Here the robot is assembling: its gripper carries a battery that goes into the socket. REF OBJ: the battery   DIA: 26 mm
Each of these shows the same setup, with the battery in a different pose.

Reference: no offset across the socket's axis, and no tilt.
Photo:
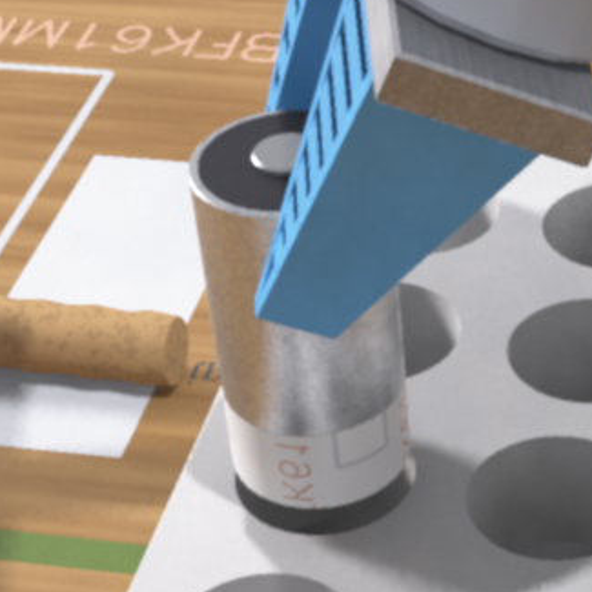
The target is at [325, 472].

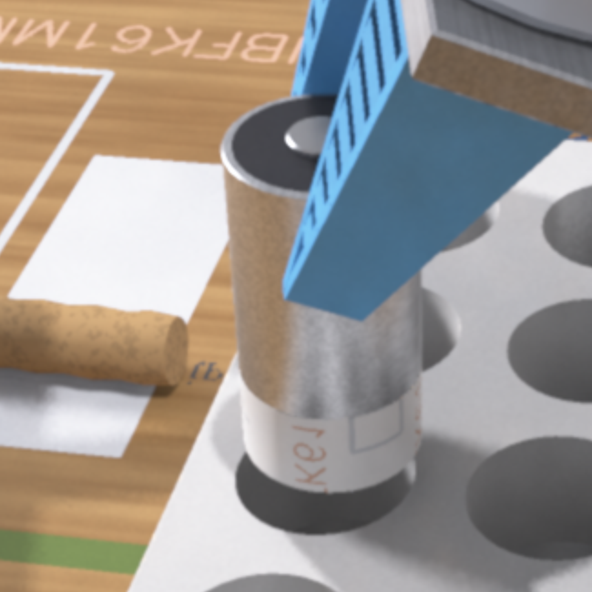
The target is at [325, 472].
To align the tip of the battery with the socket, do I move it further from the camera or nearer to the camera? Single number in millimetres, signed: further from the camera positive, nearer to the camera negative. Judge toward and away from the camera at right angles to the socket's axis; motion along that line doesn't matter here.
-2.0
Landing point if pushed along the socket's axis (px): [336, 462]

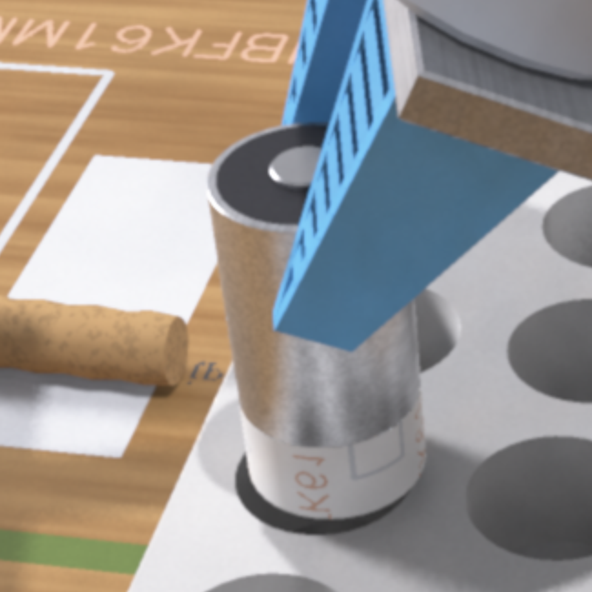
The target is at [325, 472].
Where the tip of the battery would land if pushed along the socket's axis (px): [339, 472]

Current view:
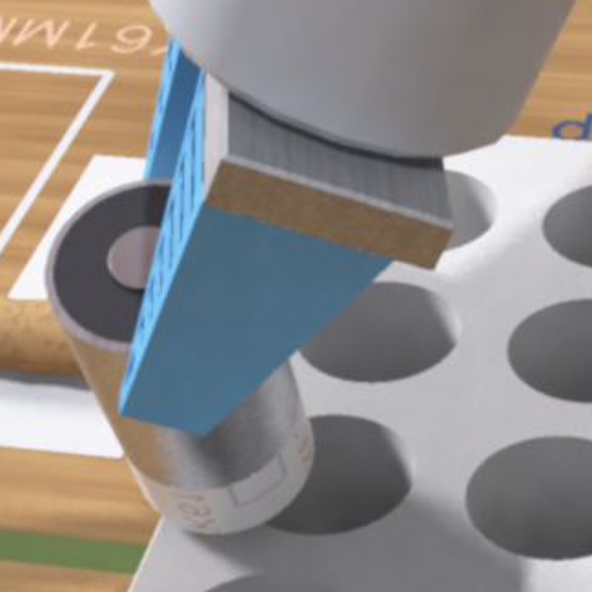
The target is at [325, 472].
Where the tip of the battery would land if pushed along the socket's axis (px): [230, 482]

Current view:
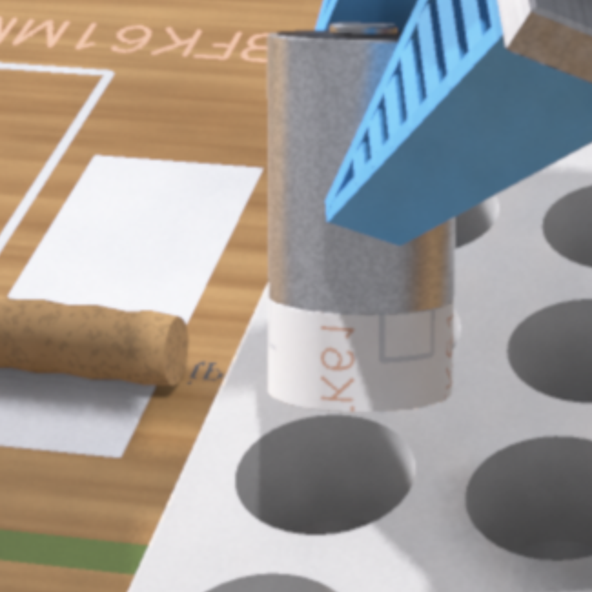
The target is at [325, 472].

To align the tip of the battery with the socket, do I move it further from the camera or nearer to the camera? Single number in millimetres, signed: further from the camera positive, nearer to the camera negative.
1.8
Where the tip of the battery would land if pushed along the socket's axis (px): [369, 476]

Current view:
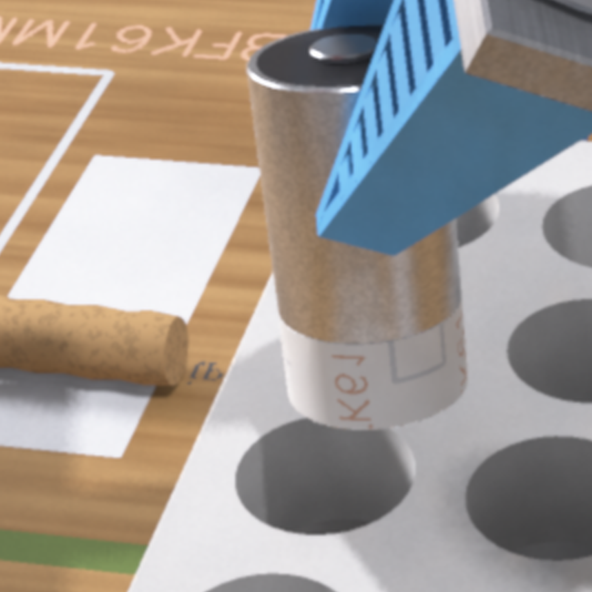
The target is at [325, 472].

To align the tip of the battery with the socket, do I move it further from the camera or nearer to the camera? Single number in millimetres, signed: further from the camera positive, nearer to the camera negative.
-2.3
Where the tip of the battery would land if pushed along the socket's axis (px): [385, 456]

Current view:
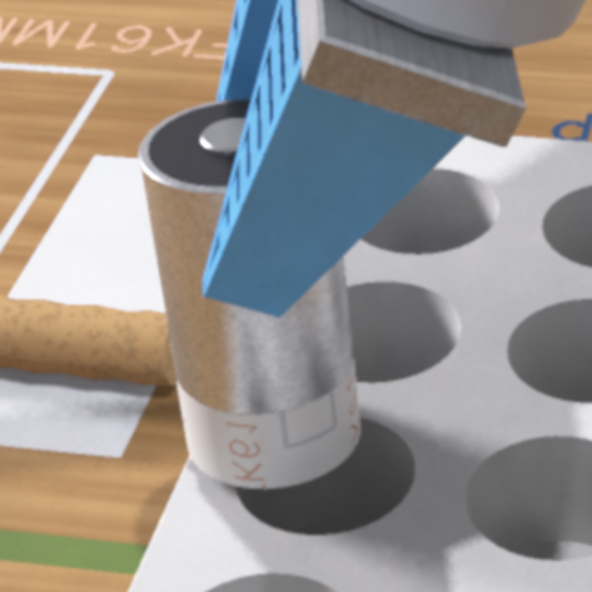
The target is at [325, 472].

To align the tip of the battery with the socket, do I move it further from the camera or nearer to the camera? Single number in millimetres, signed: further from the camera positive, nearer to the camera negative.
-8.4
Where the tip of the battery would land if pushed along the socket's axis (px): [275, 442]

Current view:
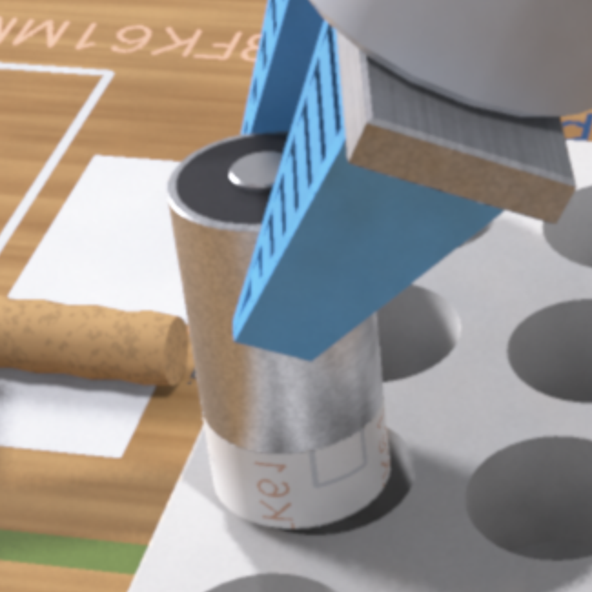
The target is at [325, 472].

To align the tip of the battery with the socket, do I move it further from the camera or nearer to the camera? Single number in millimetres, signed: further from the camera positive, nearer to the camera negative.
0.3
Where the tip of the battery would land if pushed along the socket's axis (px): [303, 476]
